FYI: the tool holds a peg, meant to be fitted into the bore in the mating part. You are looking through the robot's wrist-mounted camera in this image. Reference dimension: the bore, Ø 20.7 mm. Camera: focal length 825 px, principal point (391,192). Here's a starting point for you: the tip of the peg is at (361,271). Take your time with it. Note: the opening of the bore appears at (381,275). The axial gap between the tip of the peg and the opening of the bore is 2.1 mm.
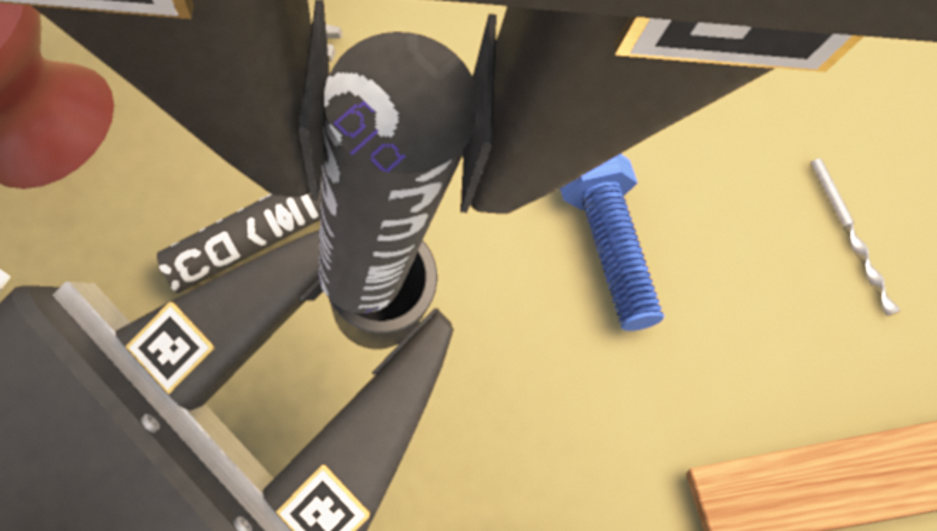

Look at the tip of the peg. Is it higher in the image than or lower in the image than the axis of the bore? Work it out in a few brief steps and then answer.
Leading end at (361,271), bore at (381,275)
Gap along the axis ≈ 2.1 mm
Pushed straight in, it lands at (361,272)
Its miss has a component of 3.2 px up in the image
Scale that way ≈ 4.34 px/mm
Offset = 3.2 / 4.34 = 0.7 mm
Answer: higher
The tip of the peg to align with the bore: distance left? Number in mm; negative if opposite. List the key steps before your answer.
Leading end at (361,271), bore at (381,275)
Gap along the axis ≈ 2.1 mm
Pushed straight in, it lands at (361,272)
Its miss has a component of 20.3 px left
Scale that way ≈ 4.38 px/mm
Offset = 20.3 / 4.38 = 4.6 mm
Answer: -4.6
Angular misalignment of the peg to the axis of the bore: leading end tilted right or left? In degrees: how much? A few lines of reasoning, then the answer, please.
Leading end at (361,271)
50 mm back along its center line: (377,202)
If it were straight, that would be at (361,220)
The difference has a component of 16.5 px right
At about 5.96 px/mm, that's 16.5 / 5.96 = 2.8 mm
Its tail end leans asin(2.8 / 50) = 3° that way, so its leading end points left
Answer: left, 3 degrees
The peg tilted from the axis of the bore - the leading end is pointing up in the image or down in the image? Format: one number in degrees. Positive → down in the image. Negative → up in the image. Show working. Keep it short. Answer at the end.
Leading end at (361,271)
50 mm back along its center line: (377,202)
If it were straight, that would be at (361,220)
The difference has a component of 18.2 px up in the image
At about 5.78 px/mm, that's 18.2 / 5.78 = 3.1 mm
Its tail end leans asin(3.1 / 50) = 4° that way, so its leading end points down in the image
Answer: 4
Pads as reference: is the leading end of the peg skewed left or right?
left
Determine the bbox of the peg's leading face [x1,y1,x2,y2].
[318, 230, 402, 312]
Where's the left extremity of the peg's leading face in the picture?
(318,270)
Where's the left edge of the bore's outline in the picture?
(336,275)
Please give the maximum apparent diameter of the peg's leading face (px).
85 px
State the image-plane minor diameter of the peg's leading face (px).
82 px
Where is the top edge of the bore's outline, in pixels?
(381,231)
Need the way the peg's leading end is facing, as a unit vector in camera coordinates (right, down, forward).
[-0.09, 0.32, 0.94]
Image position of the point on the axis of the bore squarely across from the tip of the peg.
(381,274)
